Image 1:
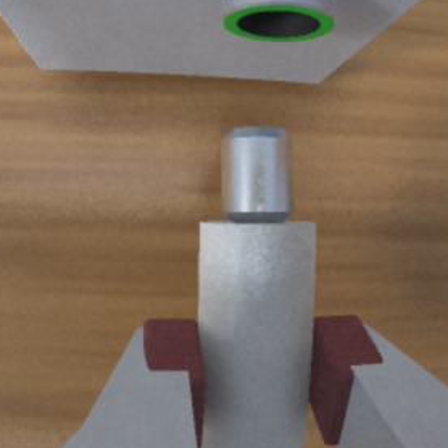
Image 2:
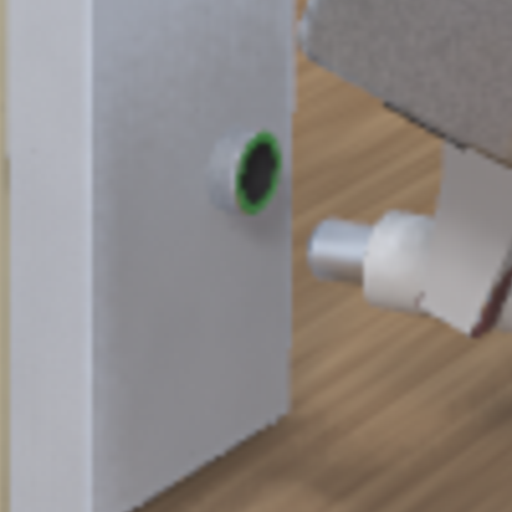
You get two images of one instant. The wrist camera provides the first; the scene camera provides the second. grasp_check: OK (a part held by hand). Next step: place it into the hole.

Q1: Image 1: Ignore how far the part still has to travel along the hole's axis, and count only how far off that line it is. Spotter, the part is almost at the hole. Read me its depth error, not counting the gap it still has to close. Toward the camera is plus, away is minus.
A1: -11.7 mm

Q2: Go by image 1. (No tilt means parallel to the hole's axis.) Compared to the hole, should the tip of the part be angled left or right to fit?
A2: Right.

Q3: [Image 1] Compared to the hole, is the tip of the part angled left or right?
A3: Left.

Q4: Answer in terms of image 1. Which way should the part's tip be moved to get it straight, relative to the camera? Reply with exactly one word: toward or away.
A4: away

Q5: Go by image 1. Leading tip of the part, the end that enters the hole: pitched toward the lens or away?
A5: Toward the lens

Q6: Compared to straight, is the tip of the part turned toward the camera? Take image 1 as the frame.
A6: Yes

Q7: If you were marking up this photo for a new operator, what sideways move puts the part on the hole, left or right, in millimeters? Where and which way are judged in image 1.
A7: Right, 2.8 mm

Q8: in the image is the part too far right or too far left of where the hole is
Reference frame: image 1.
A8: too far left

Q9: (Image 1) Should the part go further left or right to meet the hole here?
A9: right
